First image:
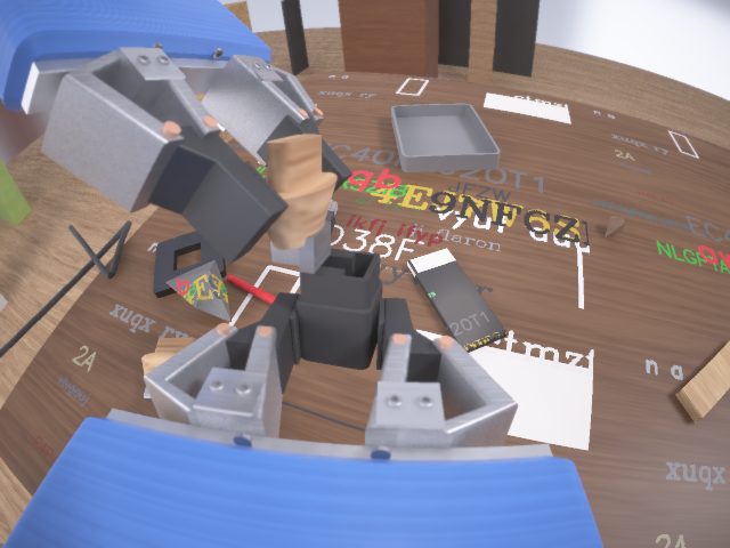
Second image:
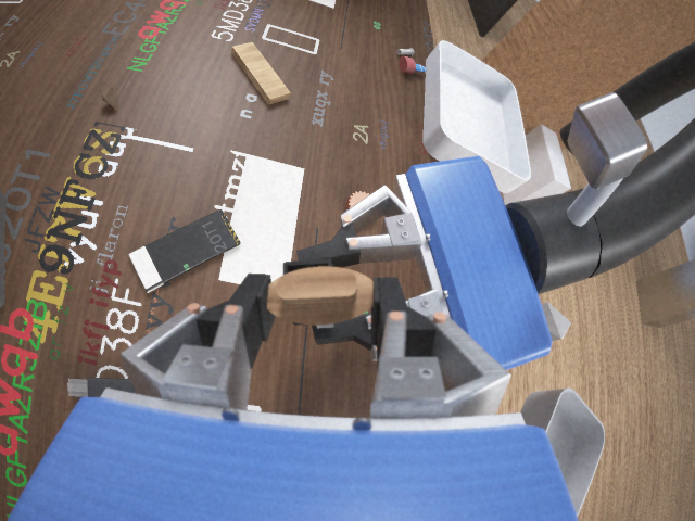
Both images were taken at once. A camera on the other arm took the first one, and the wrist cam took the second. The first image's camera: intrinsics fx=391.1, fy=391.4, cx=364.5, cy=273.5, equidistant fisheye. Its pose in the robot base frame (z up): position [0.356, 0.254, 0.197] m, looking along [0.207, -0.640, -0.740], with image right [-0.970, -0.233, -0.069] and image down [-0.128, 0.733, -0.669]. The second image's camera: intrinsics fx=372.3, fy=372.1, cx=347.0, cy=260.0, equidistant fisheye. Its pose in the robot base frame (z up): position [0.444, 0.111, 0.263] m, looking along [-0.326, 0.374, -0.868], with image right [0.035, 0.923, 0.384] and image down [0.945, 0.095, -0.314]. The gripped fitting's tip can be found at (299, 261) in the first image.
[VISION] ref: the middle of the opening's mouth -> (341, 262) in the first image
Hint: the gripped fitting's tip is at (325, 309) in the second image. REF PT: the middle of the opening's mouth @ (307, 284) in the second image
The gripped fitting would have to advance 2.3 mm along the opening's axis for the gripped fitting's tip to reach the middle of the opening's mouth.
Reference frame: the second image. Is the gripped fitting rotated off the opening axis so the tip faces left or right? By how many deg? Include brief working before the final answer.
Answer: Tip at (325, 309)
30 mm back along its center line: (319, 294)
If it were straight, that would be at (320, 294)
The difference has a component of 0.7 px left
At about 2.51 px/mm, that's 0.7 / 2.51 = 0.3 mm
Its tail end leans asin(0.3 / 30) = 1° that way, so its tip points right
=> right, 1°
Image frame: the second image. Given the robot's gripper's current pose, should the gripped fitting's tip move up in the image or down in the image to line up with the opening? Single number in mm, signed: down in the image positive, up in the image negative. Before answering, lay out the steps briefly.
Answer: Tip at (325, 309), opening at (307, 284)
Gap along the axis ≈ 2.3 mm
Pushed straight in, it lands at (325, 310)
Its miss has a component of 26.0 px down in the image
Scale that way ≈ 2.0 px/mm
Offset = 26.0 / 2.0 = 13.0 mm
=> -13.0
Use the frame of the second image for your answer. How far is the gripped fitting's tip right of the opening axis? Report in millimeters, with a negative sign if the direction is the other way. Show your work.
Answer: Tip at (325, 309), opening at (307, 284)
Gap along the axis ≈ 2.3 mm
Pushed straight in, it lands at (325, 310)
Its miss has a component of 18.2 px right
Scale that way ≈ 2.05 px/mm
Offset = 18.2 / 2.05 = 8.9 mm
=> 8.9
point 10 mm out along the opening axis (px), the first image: (341, 237)
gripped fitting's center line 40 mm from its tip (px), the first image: (296, 148)
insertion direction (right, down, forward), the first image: [-0.03, 0.90, 0.43]
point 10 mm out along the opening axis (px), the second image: (305, 278)
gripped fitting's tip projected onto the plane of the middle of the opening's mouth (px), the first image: (299, 267)
